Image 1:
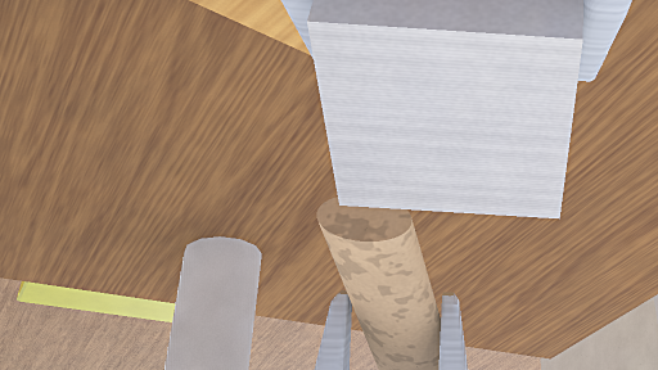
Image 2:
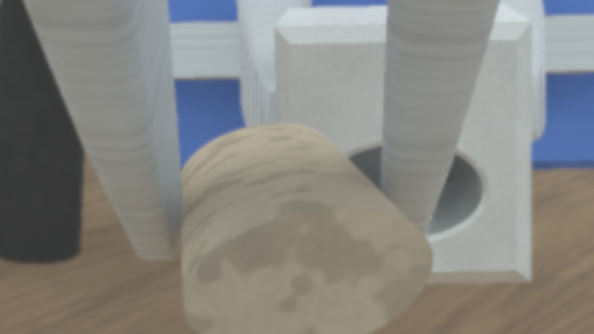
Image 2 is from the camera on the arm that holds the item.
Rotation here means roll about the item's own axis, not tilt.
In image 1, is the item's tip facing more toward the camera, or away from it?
Toward
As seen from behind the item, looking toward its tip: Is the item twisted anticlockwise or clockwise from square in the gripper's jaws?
Anticlockwise
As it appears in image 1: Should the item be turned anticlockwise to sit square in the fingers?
Yes
